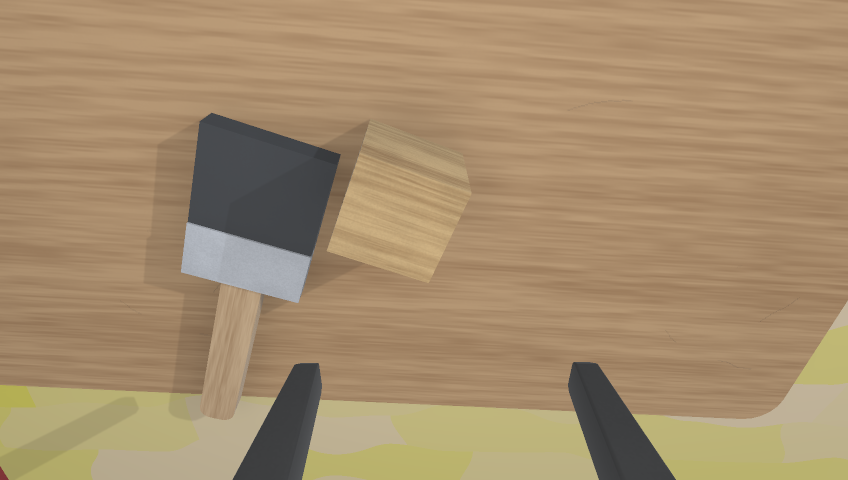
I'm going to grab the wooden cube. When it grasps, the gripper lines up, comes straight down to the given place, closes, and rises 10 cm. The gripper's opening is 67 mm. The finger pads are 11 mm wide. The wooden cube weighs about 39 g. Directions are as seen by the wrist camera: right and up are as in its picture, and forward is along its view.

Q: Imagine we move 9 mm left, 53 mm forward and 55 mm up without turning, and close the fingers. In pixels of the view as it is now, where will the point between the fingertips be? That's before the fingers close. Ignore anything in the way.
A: (415, 191)

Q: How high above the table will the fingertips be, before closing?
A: 23 mm

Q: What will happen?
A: It's held firmly, and lifts cleanly.
